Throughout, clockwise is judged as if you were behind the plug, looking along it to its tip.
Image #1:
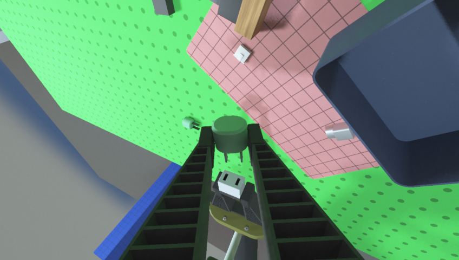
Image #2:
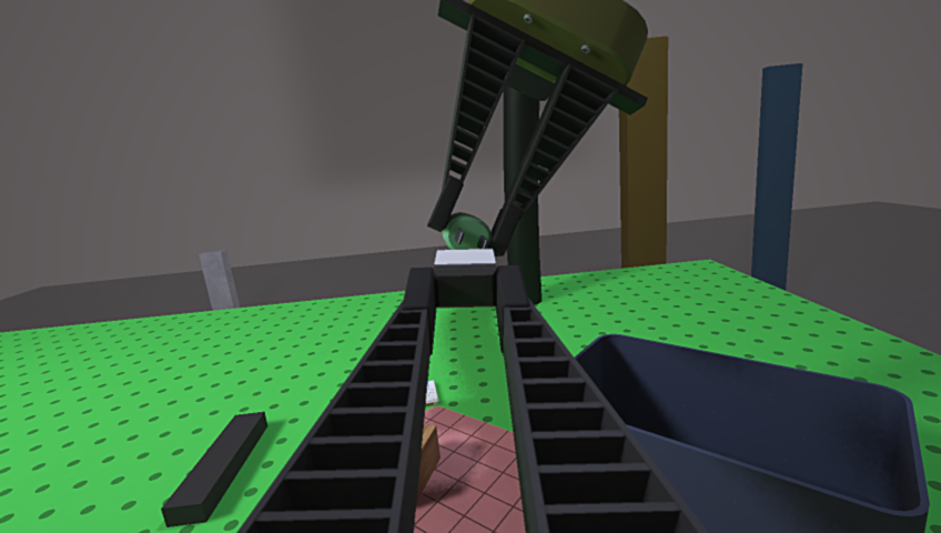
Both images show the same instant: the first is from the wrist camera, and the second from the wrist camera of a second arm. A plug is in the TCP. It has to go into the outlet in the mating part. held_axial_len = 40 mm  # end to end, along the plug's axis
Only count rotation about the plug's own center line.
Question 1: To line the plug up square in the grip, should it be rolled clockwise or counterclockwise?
Counterclockwise

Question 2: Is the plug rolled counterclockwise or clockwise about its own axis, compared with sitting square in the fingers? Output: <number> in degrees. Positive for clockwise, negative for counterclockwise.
6
